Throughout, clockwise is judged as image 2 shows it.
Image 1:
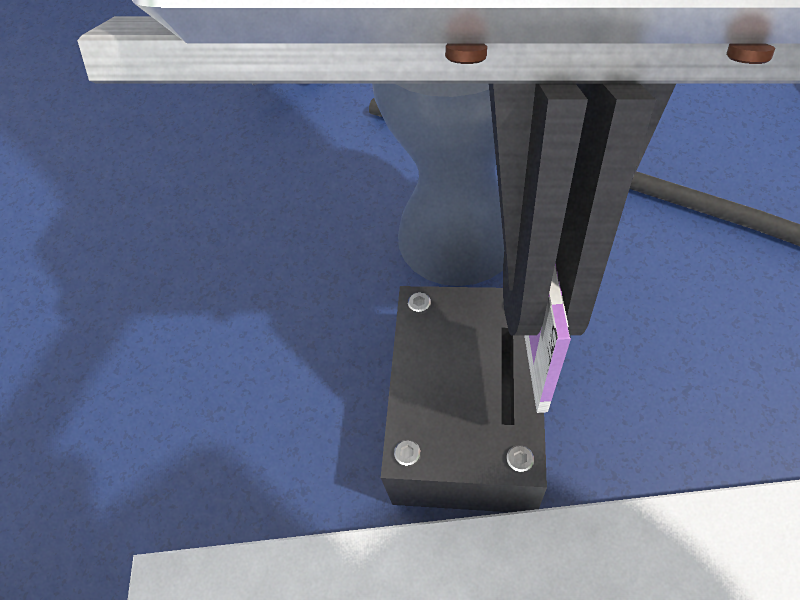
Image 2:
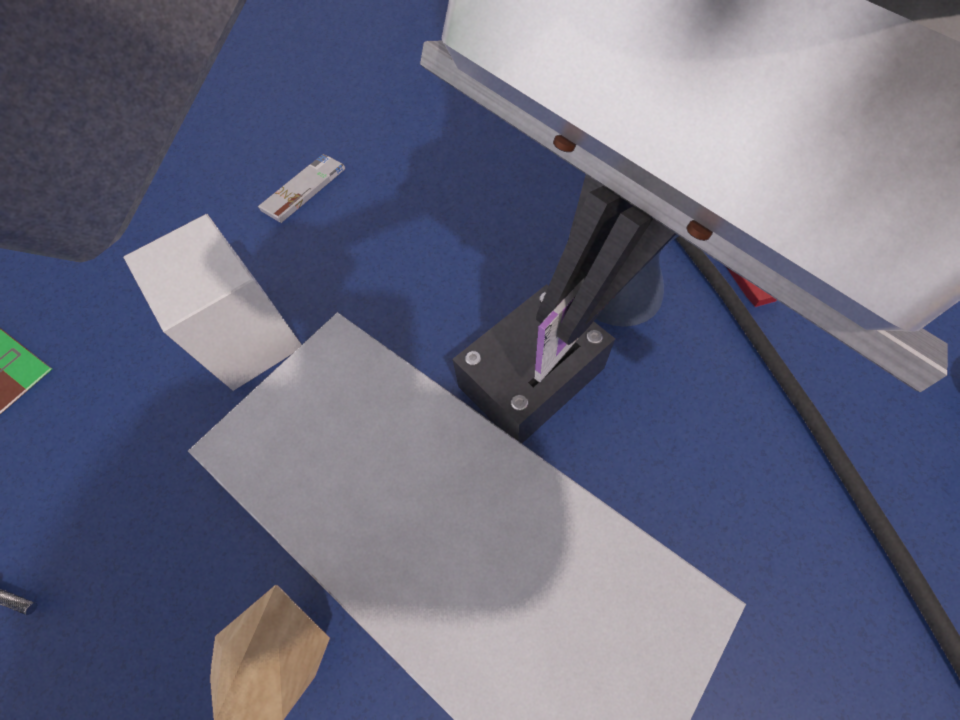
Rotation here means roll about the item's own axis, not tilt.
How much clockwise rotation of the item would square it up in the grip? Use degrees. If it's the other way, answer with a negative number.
2
